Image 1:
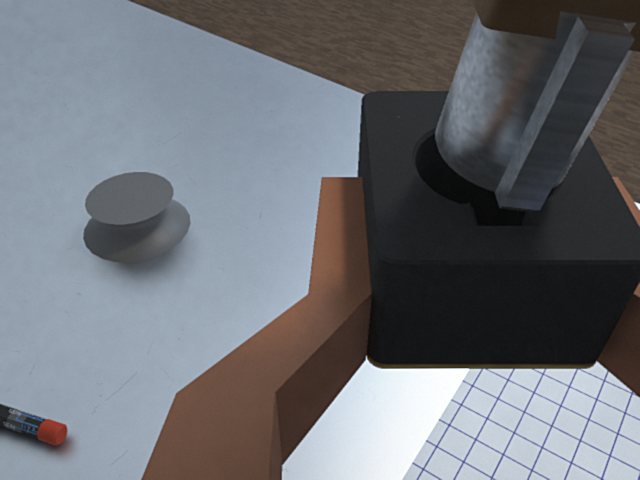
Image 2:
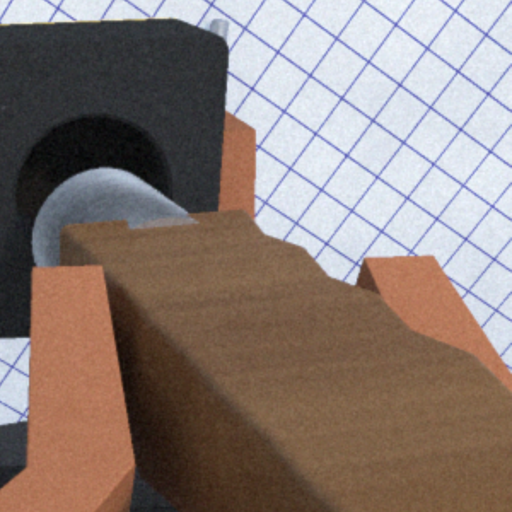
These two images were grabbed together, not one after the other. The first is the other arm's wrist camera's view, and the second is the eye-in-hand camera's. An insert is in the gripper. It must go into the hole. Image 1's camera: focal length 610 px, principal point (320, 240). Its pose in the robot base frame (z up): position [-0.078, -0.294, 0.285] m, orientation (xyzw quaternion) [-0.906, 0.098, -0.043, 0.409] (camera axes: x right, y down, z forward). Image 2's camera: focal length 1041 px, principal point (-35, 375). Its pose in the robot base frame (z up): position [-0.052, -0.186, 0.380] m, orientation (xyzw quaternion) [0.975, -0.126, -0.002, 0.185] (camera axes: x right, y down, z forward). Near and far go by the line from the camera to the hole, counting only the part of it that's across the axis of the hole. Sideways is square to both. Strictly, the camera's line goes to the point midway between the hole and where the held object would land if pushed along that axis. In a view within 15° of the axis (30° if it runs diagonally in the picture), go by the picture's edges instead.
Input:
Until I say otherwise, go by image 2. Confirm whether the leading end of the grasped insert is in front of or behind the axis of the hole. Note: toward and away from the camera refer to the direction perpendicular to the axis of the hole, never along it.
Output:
behind
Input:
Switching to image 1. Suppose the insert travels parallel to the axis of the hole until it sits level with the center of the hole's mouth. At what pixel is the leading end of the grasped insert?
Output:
(491, 179)
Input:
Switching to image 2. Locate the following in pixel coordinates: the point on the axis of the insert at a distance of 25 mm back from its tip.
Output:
(160, 295)
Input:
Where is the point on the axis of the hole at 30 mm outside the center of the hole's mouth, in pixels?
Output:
(132, 257)
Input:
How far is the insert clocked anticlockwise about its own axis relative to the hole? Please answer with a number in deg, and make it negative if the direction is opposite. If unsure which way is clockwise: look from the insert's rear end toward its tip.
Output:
0
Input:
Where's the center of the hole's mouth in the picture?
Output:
(92, 195)
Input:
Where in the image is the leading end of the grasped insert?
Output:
(96, 234)
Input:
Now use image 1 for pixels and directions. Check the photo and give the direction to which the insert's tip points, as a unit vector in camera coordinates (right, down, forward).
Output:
[-0.15, 0.69, 0.71]
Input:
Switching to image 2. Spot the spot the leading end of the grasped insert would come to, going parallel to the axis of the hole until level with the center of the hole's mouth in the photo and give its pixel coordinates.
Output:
(91, 225)
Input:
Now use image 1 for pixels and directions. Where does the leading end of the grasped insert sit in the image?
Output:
(498, 153)
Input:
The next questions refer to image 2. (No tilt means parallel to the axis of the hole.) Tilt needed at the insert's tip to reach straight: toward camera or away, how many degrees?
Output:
Away, 6°
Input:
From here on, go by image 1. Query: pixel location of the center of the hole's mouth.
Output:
(486, 162)
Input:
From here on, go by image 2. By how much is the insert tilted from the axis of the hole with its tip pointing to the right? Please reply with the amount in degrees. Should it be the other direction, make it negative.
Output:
-7
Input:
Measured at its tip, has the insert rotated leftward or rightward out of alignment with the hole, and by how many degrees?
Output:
Leftward, 7°
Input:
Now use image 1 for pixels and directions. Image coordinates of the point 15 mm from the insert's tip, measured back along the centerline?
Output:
(539, 61)
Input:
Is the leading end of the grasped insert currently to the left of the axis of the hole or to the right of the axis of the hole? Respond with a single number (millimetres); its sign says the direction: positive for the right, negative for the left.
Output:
1
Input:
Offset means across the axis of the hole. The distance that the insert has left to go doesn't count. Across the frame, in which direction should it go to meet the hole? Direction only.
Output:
left
